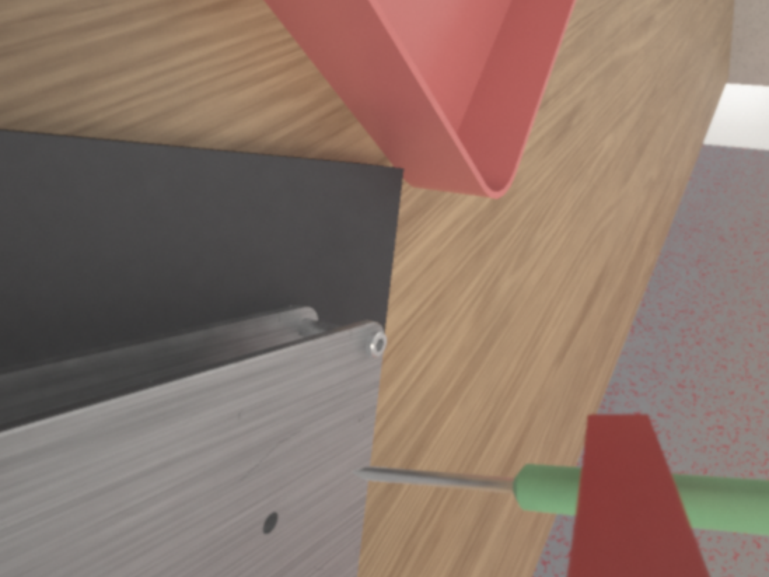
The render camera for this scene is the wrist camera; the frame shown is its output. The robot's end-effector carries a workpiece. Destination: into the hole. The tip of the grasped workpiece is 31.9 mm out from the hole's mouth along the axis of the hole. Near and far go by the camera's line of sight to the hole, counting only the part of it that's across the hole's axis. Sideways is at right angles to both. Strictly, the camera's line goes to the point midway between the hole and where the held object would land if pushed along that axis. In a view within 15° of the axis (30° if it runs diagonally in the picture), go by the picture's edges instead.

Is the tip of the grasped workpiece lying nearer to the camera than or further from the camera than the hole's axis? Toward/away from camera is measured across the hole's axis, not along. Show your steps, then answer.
Leading end at (352, 471), hole at (270, 523)
Gap along the axis ≈ 31.9 mm
Pushed straight in, it lands at (207, 425)
Its miss has a component of 100.1 px nearer to the camera
Scale that way ≈ 3.16 px/mm
Offset = 100.1 / 3.16 = 31.7 mm
So: nearer
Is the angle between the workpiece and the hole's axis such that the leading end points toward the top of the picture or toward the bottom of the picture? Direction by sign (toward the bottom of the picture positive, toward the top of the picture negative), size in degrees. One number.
8
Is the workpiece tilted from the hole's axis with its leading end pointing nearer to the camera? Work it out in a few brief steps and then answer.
If it were straight, the workpiece would be seen about 60° from end-on
It's seen about 49° from end-on
Its rear end leans 60 - 49 = 11° nearer to the camera, so its leading end points further from the camera
So: no
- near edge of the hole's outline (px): (264, 521)
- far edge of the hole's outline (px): (276, 524)
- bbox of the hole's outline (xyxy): [262, 511, 278, 534]
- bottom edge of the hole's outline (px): (265, 534)
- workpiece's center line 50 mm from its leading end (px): (640, 496)
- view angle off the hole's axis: 56°
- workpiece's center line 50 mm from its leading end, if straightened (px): (648, 565)
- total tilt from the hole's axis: 15°
